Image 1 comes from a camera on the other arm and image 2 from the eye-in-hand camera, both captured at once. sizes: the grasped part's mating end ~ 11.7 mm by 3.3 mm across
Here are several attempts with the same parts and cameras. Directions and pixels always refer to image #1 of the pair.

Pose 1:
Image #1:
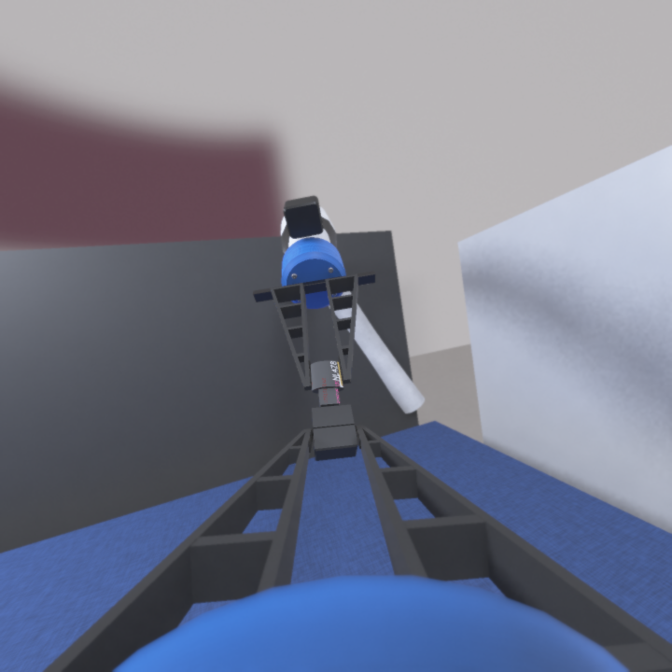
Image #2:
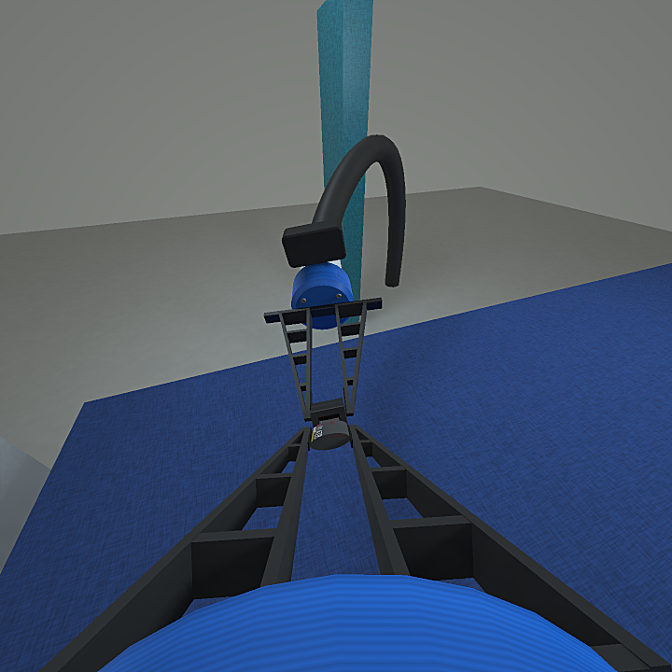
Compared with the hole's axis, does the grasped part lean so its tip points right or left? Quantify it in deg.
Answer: 0 deg
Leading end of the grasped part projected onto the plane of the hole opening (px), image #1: [330, 412]
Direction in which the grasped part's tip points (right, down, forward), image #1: [0.12, 0.68, -0.73]

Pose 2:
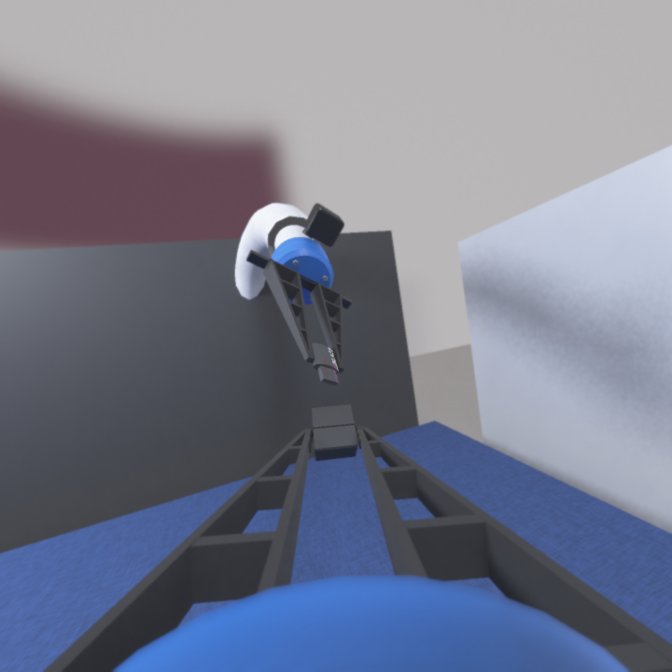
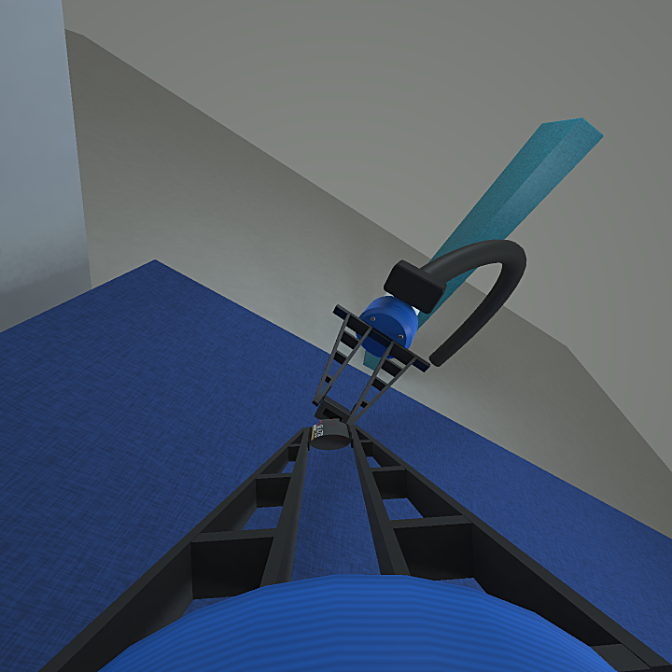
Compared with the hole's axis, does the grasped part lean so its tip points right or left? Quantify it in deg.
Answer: Right, 5 deg
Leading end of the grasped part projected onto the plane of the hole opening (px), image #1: [333, 411]
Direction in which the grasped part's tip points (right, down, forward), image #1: [0.21, 0.63, -0.75]
